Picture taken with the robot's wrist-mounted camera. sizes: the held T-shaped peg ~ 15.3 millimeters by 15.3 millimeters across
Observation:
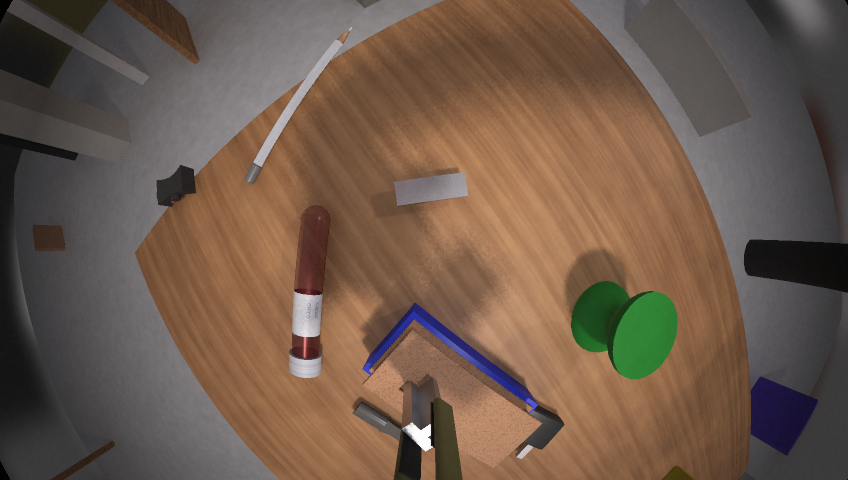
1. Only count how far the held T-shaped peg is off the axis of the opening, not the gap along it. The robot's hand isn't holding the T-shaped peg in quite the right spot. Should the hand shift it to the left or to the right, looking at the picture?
It should shift it to the left.
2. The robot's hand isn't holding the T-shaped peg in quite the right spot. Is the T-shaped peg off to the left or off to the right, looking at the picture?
It's off to the right.
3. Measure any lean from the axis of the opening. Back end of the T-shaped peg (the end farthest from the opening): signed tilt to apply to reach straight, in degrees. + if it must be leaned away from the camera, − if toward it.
4°
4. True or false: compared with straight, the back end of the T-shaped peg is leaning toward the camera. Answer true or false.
true
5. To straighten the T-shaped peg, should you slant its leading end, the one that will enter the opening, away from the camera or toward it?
toward
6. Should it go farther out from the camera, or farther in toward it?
Farther out from the camera, 1.8 mm.
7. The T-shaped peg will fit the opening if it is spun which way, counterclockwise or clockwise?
counterclockwise
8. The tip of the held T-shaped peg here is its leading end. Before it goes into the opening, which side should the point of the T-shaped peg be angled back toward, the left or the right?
It should be angled back toward the right.
